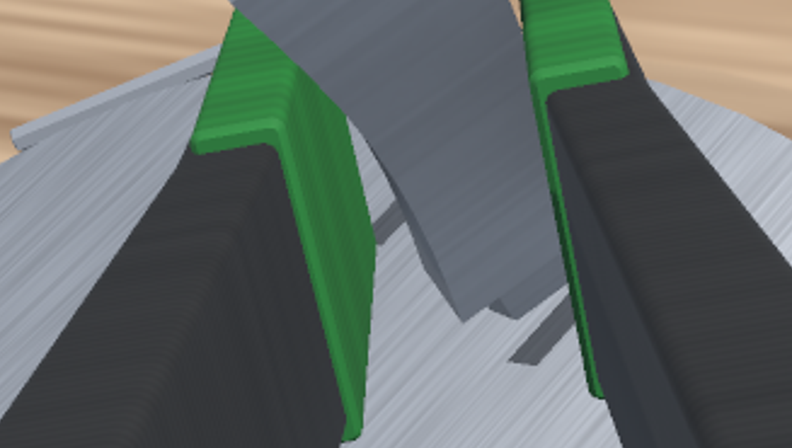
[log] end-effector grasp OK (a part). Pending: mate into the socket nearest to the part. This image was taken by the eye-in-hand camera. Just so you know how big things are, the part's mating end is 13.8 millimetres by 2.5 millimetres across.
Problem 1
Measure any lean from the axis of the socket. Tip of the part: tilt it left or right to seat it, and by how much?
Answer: Left by 6.6°
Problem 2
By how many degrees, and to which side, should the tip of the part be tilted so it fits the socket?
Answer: 6.6° to the left
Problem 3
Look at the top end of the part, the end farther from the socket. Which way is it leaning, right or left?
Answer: Left
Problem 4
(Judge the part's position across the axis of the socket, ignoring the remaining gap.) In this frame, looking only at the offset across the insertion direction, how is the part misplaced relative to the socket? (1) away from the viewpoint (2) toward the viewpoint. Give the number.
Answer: 2
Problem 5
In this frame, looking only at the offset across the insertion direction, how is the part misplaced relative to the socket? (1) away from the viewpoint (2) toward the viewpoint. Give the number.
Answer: 2
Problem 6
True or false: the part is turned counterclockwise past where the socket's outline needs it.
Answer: False
